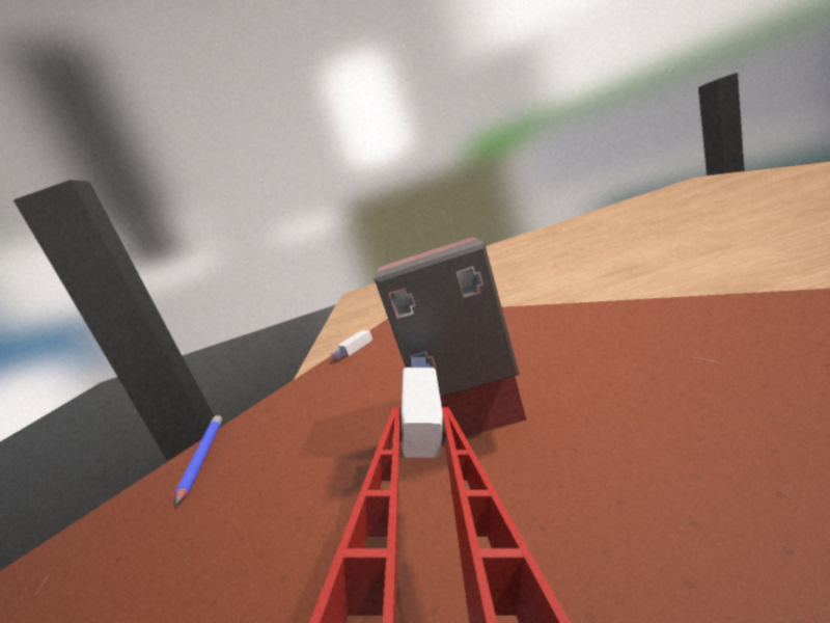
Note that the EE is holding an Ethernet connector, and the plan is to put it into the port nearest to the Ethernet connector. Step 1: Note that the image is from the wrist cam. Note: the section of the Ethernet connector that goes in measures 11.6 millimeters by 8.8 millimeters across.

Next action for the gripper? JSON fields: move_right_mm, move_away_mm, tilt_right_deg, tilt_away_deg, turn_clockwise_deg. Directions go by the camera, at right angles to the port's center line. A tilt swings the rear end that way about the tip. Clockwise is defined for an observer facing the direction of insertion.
{"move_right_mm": 2.0, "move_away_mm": 2.4, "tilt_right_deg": 0, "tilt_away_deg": 0, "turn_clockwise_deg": -18}
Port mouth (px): [422, 365]
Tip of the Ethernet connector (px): [418, 368]
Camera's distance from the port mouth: 18.2 cm
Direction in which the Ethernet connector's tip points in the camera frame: [0.01, -0.26, 0.96]
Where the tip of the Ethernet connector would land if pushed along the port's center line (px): [417, 361]
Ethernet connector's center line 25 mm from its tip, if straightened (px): [419, 395]
